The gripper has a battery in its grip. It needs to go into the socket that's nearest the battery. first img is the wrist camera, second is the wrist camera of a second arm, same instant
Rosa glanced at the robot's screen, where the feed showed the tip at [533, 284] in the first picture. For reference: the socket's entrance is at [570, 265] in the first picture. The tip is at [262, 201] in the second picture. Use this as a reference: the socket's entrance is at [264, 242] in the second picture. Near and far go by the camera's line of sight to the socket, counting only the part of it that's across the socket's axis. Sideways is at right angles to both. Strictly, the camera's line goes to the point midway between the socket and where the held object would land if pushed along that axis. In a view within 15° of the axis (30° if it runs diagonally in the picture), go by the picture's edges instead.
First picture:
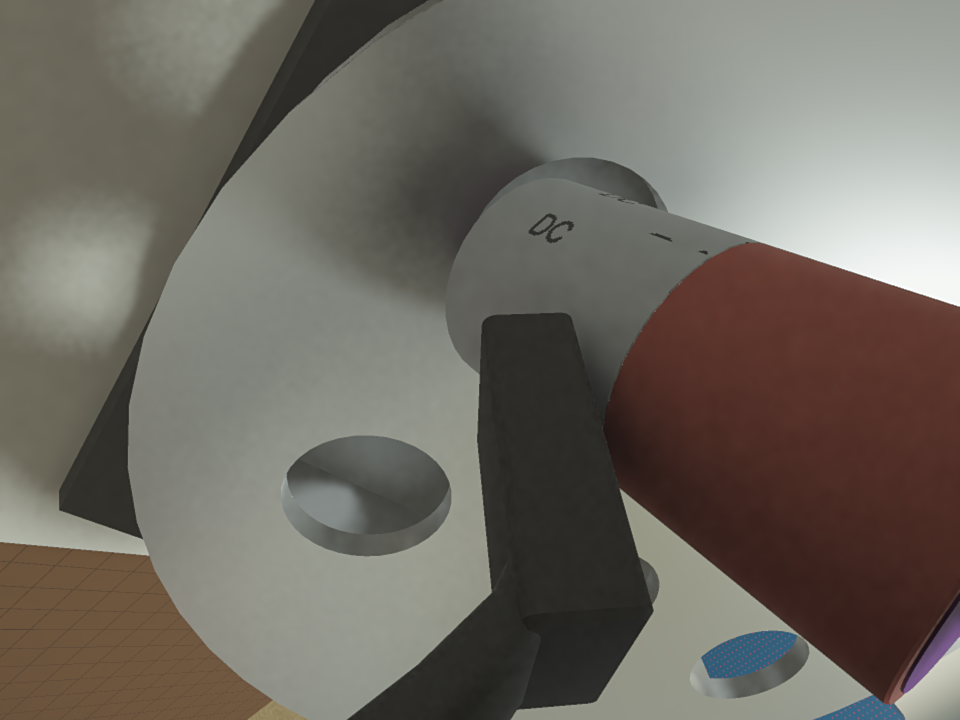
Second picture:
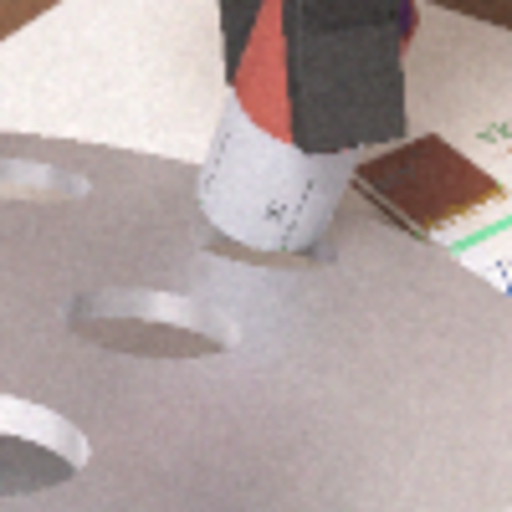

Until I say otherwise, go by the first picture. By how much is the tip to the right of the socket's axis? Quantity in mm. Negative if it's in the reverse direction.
-5.3
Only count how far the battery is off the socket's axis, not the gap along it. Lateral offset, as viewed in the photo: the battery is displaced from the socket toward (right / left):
Left
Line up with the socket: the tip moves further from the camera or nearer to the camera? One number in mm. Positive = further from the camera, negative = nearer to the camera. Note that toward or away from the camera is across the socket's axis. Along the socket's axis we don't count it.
3.0
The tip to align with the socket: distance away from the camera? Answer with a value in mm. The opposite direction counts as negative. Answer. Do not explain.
3.0
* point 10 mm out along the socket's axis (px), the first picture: [588, 299]
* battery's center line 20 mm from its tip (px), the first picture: [656, 351]
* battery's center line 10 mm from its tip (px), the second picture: [277, 164]
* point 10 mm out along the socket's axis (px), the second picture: [272, 191]
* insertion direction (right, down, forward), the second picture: [-0.15, 0.97, 0.21]
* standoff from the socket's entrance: 6.1 mm
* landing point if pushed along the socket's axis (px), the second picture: [257, 232]
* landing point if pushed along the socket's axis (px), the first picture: [525, 264]
